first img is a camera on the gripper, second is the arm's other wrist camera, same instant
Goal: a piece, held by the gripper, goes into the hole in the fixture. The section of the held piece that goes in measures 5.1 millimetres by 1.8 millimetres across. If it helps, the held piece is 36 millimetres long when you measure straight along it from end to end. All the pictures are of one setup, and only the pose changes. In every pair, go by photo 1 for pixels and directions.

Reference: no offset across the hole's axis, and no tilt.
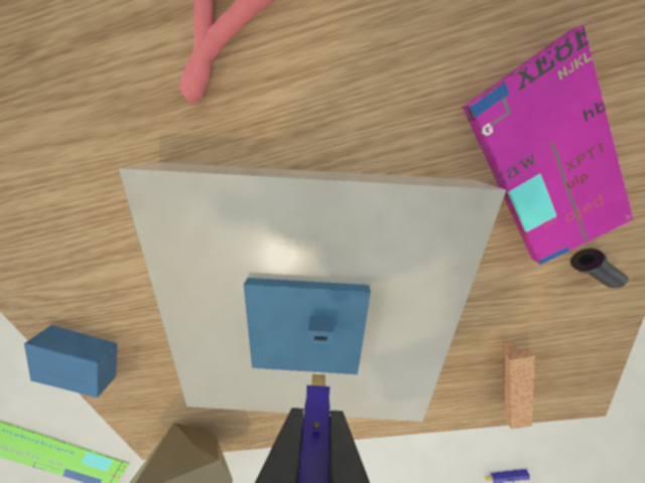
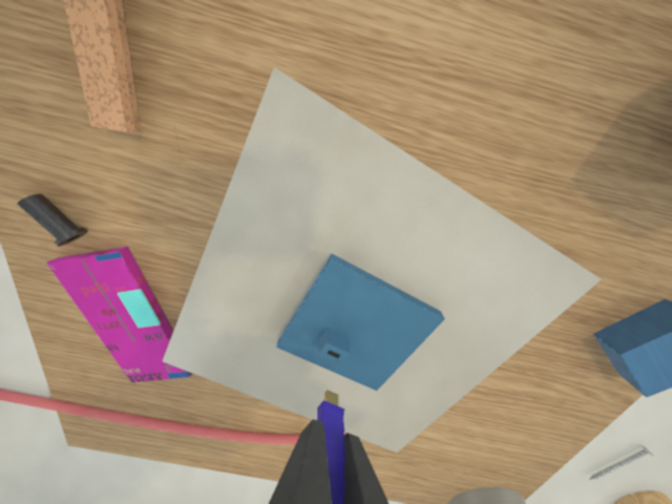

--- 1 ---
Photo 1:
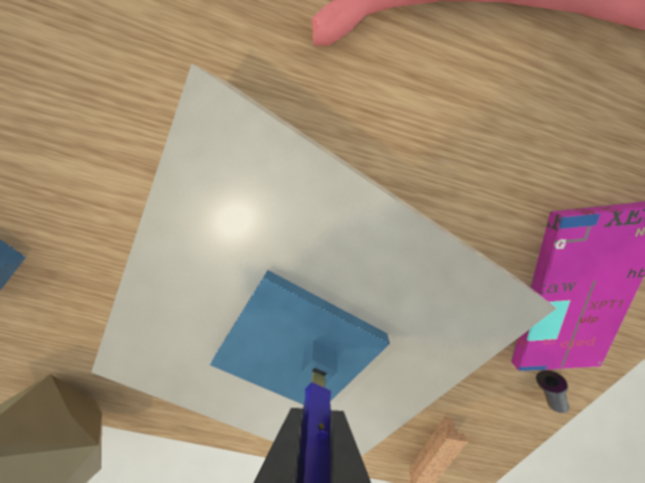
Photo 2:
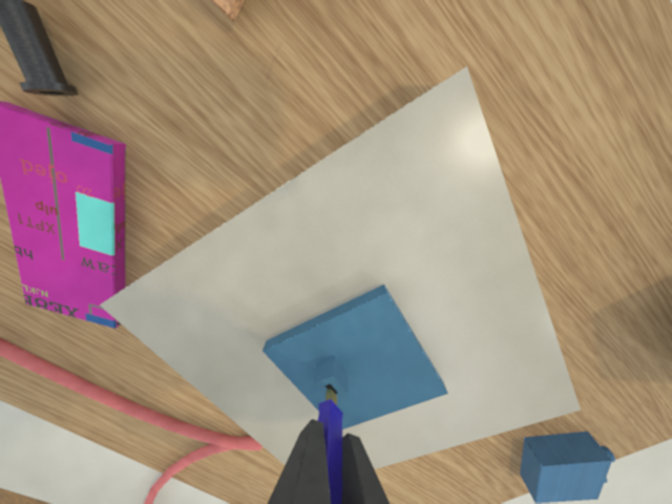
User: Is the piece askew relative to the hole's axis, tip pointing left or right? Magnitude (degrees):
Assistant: 0 degrees
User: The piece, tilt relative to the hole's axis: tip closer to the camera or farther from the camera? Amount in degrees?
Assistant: 0 degrees
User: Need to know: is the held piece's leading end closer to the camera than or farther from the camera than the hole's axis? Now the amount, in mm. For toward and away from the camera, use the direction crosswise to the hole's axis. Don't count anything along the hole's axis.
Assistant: 0.0 mm
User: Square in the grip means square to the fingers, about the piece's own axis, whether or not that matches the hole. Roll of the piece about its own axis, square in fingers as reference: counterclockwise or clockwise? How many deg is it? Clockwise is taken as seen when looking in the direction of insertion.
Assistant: clockwise, 29 degrees
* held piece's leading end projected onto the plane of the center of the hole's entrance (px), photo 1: [318, 372]
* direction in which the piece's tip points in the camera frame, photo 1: [0.03, -0.40, 0.91]

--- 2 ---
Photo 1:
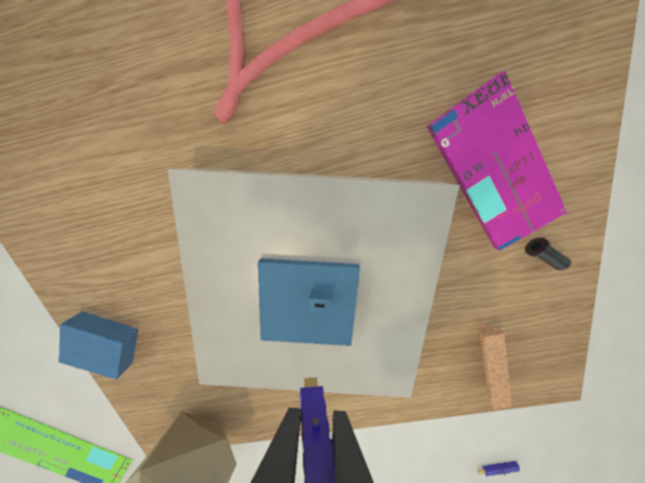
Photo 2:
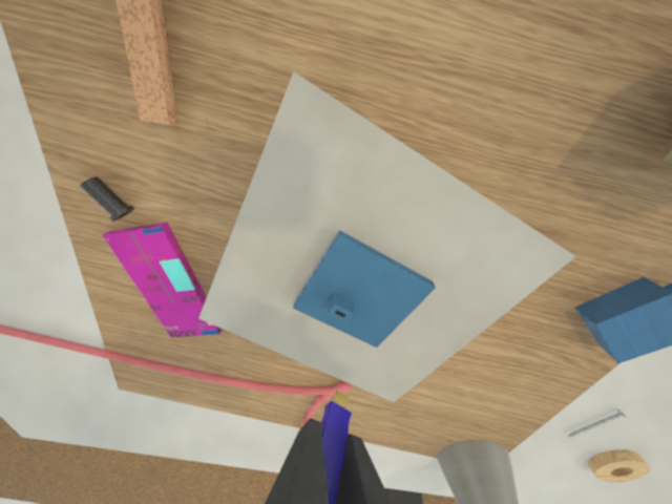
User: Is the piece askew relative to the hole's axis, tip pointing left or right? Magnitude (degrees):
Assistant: left, 9 degrees
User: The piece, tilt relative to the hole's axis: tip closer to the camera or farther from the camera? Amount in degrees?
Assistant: farther, 3 degrees
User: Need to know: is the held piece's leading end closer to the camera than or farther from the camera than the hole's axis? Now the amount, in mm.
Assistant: farther, 3.5 mm
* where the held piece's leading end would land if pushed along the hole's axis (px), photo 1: [316, 310]
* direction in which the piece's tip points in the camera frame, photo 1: [-0.13, -0.28, 0.95]
